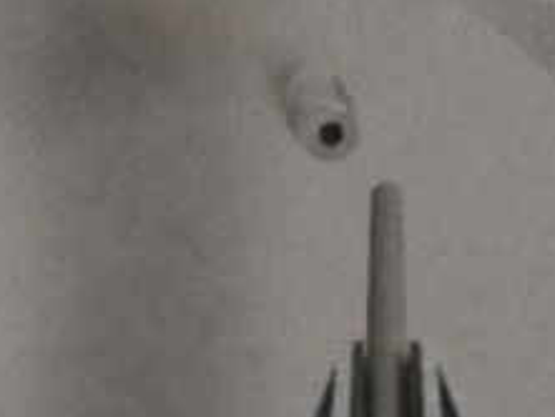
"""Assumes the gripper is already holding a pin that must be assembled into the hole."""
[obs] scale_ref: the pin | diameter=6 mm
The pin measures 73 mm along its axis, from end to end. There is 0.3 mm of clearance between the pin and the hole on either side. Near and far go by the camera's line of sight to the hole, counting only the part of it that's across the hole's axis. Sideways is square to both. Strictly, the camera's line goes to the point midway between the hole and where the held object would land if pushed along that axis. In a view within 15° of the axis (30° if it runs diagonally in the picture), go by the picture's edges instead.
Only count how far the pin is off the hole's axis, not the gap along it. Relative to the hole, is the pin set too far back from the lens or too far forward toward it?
Too far forward toward the lens, 7.6 mm.
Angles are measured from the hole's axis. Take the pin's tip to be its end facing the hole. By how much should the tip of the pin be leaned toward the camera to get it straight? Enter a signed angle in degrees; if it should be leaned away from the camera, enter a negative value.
-2.0°
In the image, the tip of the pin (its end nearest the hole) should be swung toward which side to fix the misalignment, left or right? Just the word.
left
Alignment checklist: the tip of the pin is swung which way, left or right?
right
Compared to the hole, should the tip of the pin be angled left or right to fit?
Left.
